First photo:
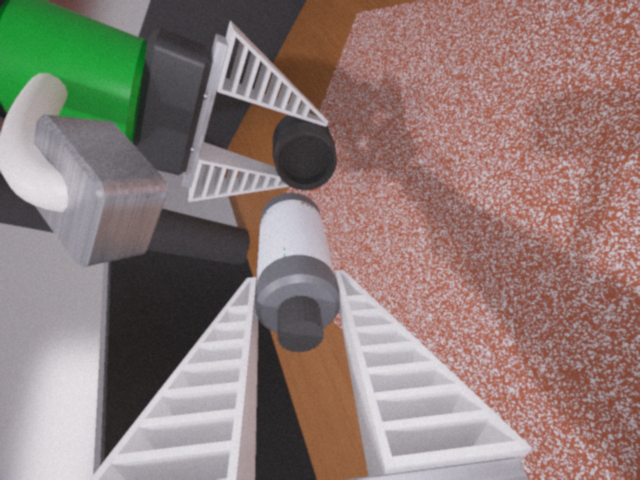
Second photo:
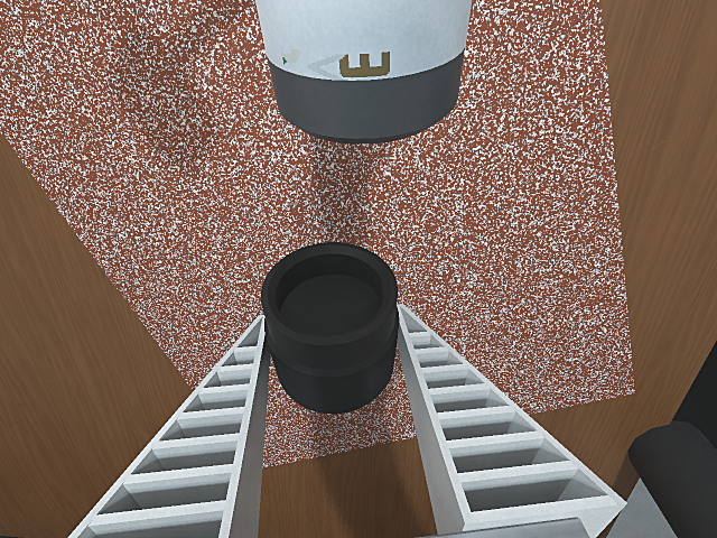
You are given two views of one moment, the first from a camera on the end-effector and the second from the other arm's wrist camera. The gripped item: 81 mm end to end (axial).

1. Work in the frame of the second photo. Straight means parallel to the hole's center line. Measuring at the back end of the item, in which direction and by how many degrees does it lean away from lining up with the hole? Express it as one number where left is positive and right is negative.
+3°
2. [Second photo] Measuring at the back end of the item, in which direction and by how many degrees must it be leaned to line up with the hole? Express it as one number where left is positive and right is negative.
-3°
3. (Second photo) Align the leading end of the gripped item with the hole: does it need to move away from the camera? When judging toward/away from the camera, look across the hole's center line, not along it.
yes
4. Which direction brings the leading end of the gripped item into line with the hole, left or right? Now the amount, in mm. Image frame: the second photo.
left, 10.0 mm
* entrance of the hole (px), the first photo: [306, 163]
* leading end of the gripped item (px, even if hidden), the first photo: [291, 217]
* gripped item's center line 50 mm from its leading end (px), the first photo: [296, 278]
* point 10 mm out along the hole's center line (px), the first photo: [307, 169]
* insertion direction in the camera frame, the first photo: [-0.11, -0.59, 0.80]
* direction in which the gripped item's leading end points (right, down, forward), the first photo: [-0.11, -0.55, 0.83]
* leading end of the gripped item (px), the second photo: [367, 105]
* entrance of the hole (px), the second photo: [329, 286]
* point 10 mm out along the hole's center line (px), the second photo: [327, 263]
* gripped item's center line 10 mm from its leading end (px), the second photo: [365, 43]
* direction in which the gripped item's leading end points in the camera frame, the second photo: [0.05, 0.68, 0.73]
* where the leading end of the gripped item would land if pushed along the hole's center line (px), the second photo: [364, 308]
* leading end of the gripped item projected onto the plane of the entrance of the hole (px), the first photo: [287, 170]
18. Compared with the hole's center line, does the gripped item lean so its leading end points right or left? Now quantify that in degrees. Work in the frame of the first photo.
0°
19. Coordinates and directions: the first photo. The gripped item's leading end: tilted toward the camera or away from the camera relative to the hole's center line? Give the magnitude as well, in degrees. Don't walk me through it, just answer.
away, 3°
